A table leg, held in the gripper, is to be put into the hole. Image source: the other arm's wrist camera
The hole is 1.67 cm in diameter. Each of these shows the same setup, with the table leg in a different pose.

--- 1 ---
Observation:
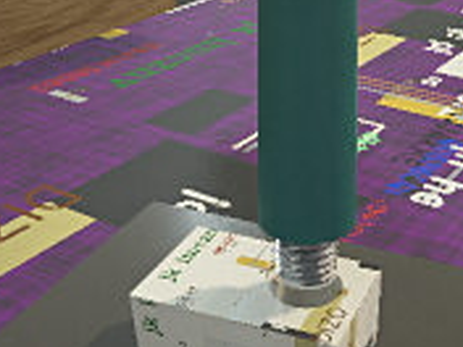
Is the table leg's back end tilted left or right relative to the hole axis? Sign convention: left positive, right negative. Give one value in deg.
0

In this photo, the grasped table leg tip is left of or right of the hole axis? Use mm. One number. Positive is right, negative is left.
0.1

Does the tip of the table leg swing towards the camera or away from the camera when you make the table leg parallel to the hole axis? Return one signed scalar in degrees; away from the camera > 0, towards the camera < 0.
0

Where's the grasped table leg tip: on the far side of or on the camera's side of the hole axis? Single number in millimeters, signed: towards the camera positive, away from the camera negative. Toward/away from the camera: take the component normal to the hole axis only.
0.0

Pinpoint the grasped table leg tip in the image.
[306, 273]

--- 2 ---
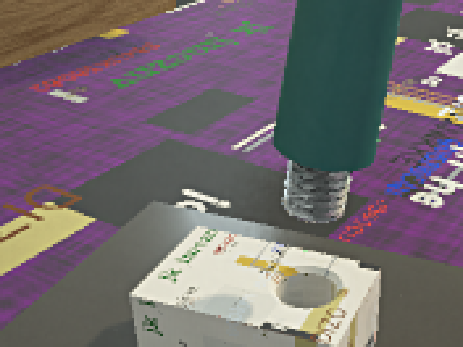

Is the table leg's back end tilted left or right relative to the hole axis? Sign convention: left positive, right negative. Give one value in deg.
-9

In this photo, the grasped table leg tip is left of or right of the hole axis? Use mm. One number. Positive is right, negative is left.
1.6

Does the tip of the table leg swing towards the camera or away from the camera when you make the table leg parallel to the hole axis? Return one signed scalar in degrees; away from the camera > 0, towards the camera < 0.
0

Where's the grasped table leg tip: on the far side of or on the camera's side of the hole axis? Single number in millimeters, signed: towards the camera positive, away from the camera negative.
-2.4

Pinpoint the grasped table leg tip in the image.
[313, 208]

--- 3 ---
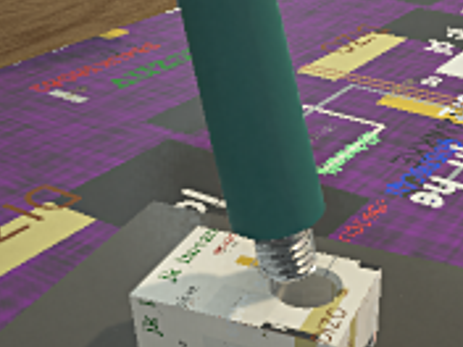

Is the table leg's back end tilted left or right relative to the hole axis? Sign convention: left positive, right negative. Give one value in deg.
10

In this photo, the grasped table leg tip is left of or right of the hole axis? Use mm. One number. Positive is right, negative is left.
-4.5

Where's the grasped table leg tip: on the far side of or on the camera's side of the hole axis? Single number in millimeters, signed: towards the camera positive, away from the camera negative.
-5.2

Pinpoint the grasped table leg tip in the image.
[289, 267]

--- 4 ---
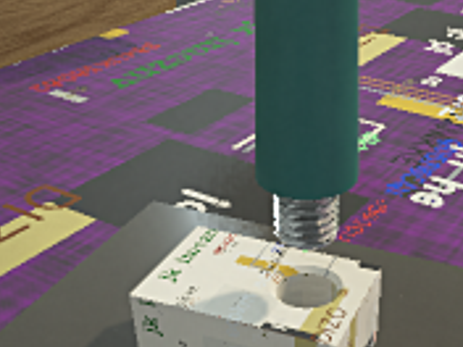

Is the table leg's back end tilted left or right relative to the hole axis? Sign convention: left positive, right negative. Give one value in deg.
0

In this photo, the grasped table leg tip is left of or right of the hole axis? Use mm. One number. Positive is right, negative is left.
0.0

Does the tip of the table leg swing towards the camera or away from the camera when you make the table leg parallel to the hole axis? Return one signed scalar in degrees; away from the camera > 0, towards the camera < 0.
0

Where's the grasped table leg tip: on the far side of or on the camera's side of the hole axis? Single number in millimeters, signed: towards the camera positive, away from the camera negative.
0.0

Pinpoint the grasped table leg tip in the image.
[306, 234]

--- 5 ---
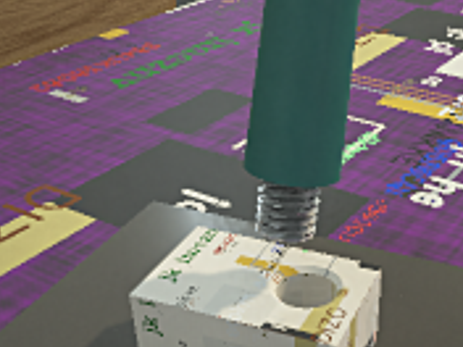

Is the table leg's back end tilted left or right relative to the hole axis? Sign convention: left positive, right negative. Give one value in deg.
-7

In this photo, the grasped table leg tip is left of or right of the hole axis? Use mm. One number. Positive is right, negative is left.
-5.6

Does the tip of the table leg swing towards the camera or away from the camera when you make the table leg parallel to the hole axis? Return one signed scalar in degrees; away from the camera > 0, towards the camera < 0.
9

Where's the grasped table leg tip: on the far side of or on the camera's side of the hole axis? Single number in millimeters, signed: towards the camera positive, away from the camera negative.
-7.7

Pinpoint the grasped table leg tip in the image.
[284, 231]

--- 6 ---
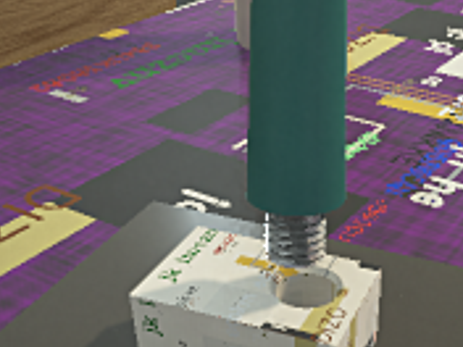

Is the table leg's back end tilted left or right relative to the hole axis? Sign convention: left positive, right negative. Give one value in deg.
-1

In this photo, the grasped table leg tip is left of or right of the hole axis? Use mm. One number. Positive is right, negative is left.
-2.9

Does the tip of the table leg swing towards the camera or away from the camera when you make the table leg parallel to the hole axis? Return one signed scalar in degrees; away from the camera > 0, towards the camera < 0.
7

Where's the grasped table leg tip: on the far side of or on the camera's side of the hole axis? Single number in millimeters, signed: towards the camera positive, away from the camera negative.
-2.8

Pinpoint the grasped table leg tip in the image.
[295, 256]

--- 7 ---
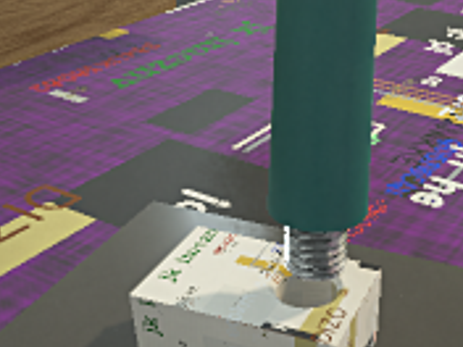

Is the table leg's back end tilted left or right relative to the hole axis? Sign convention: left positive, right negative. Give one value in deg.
-2

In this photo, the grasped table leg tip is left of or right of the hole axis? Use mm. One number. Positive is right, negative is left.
2.3

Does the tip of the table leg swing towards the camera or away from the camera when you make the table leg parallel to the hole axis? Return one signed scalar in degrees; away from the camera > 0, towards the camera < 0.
2

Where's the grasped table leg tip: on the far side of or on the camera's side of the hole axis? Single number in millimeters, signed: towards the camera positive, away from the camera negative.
1.5

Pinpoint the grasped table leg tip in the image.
[315, 266]

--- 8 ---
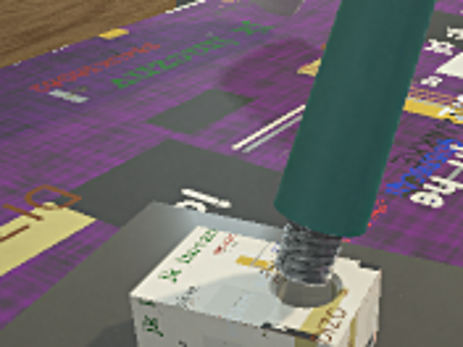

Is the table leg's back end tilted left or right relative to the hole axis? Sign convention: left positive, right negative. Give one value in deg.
-16

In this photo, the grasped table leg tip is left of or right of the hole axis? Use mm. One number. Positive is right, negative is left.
-1.3

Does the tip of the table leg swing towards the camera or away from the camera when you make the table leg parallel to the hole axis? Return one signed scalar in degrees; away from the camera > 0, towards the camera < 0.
11

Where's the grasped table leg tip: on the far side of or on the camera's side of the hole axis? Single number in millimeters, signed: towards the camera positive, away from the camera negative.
-1.2

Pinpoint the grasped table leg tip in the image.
[301, 273]
